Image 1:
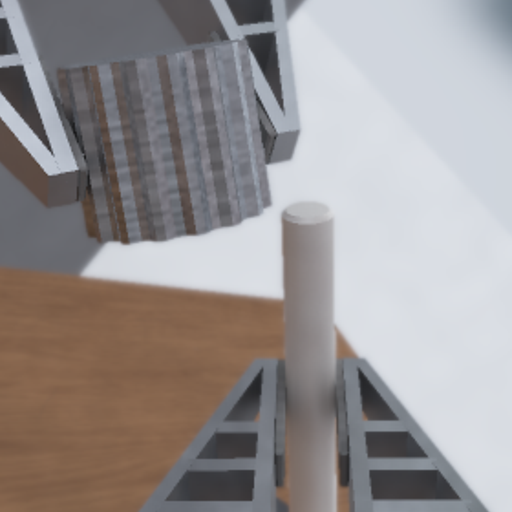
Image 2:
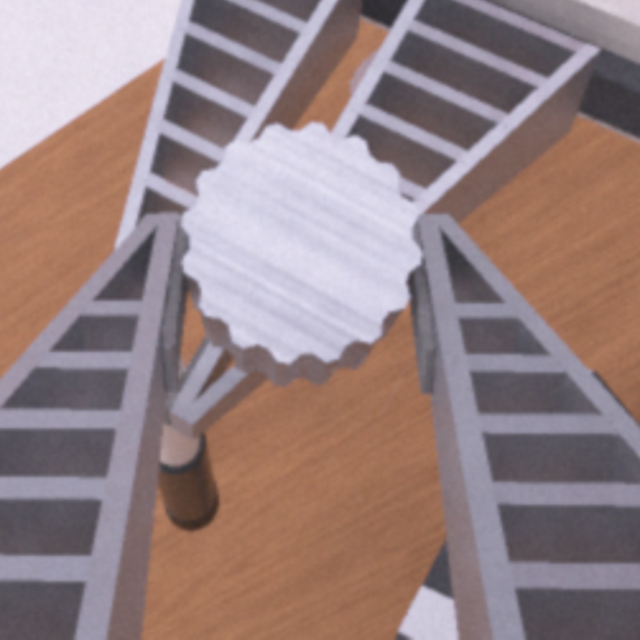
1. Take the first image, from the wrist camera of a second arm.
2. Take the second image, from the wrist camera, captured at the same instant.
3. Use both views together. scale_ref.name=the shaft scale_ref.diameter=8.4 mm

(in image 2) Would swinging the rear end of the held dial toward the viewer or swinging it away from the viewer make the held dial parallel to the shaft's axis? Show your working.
If it were straight, the held dial would be seen about 22° from end-on
It's seen about 11° from end-on
Its rear end leans 22 - 11 = 11° toward the viewer, so its leading end points away from the viewer
Final answer: away

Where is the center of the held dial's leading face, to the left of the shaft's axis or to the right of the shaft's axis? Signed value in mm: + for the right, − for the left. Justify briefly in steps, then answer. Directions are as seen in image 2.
Leading end at [295, 278], shaft at [134, 287]
Gap along the axis ≈ 3.2 mm
Pushed straight on, it lands at [295, 287]
Its miss has a component of 159.0 px to the right
Scale that way ≈ 7.64 px/mm
Offset = 159.0 / 7.64 = 20.8 mm
Final answer: 20.8
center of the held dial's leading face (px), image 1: [180, 217]
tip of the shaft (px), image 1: [307, 209]
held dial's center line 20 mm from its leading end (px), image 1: [157, 81]
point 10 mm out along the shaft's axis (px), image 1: [306, 148]
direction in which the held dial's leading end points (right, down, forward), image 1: [0.15, 0.97, 0.17]
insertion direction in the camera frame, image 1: [0.03, 0.94, 0.34]
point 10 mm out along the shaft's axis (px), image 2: [126, 256]
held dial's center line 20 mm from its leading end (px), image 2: [300, 245]
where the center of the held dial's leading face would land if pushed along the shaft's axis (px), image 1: [181, 237]

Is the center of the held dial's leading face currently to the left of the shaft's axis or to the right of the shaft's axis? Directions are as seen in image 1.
left
